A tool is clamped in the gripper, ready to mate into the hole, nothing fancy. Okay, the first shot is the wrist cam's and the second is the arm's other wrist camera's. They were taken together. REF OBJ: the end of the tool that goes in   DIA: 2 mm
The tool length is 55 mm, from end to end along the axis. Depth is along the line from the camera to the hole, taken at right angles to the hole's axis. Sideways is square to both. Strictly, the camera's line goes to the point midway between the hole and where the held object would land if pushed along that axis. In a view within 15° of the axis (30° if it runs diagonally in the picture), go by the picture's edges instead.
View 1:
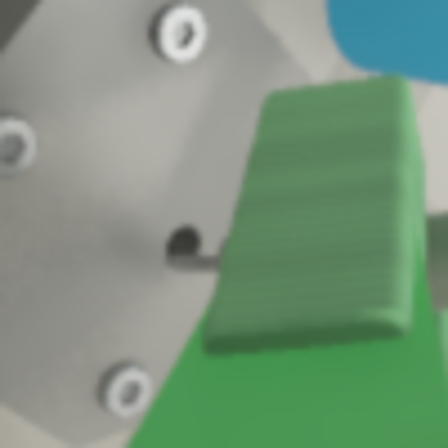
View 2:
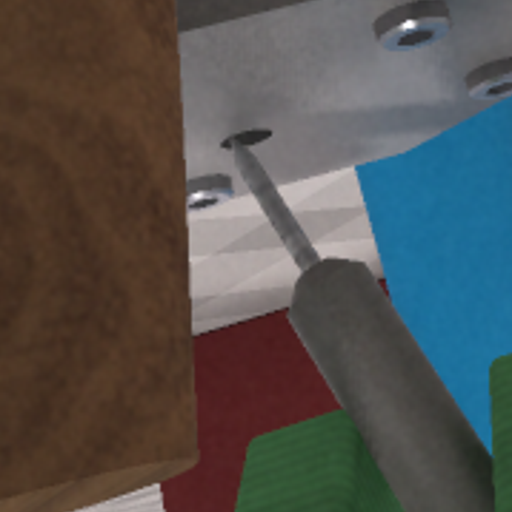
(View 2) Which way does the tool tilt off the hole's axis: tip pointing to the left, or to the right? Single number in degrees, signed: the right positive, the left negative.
-18

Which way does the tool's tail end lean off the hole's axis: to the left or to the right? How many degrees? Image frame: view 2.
right, 18°

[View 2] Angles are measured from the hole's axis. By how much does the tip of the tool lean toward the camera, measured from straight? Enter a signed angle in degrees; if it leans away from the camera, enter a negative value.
-7°

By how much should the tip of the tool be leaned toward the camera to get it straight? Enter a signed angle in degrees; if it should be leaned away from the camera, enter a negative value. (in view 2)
7°

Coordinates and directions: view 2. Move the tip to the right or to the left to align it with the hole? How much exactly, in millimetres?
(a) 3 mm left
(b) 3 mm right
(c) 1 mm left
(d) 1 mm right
d

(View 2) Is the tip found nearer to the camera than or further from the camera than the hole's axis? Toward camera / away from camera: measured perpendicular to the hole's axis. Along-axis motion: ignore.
nearer
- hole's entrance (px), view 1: [183, 246]
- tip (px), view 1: [164, 263]
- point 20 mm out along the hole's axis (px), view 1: [310, 301]
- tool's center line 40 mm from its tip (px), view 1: [403, 262]
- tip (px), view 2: [229, 136]
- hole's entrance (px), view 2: [246, 139]
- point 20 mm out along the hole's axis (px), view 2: [293, 353]
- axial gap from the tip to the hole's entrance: 0 mm
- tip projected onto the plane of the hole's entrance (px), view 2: [229, 134]
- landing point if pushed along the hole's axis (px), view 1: [163, 263]

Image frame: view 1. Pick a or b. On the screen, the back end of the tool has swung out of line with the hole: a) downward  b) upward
b

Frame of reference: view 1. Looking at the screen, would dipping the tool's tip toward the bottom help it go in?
No
